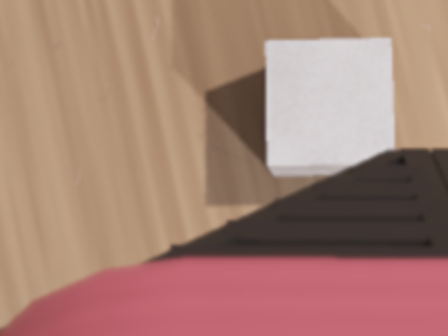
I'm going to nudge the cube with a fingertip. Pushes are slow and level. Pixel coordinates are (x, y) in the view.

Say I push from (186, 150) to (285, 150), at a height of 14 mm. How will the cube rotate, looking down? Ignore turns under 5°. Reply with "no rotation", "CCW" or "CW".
CCW
